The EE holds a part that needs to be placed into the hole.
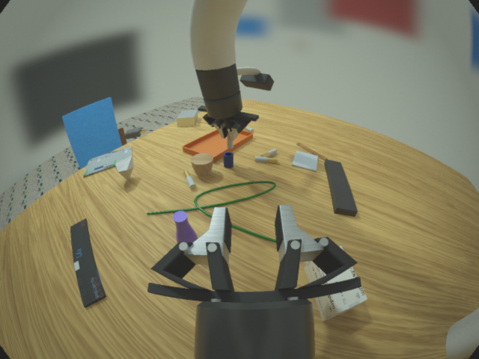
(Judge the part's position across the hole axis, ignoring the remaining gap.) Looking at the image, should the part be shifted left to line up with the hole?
Yes

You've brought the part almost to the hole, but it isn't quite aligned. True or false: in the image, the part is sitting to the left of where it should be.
False

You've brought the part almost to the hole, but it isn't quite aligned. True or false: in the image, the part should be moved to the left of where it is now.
True
